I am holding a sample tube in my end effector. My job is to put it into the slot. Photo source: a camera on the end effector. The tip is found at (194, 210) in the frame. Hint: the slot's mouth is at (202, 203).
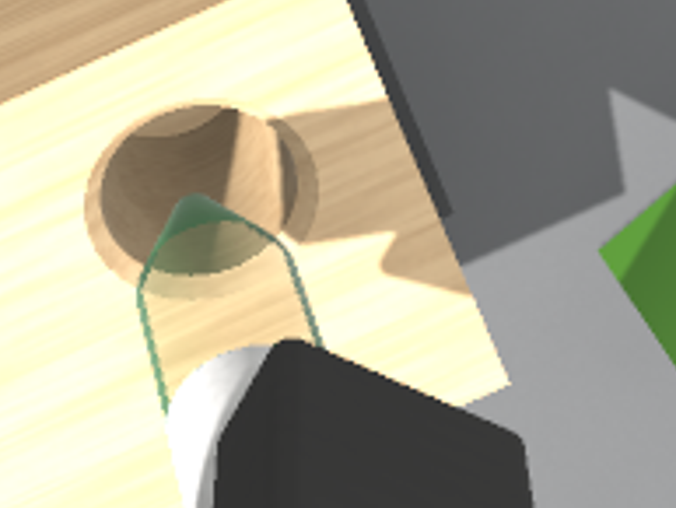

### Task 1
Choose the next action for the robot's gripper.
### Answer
It's lined up and straight, so slide it straight in.
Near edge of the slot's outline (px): (177, 119)
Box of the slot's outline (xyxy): [102, 115, 301, 285]
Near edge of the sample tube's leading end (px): (189, 194)
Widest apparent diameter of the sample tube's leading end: 39 px
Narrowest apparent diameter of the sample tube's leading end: 33 px
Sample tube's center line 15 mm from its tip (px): (232, 337)
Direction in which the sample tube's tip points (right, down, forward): [-0.24, -0.66, 0.71]
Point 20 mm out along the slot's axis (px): (254, 373)
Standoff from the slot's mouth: 1.7 mm
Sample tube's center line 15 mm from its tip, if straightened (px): (232, 337)
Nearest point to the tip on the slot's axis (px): (206, 215)
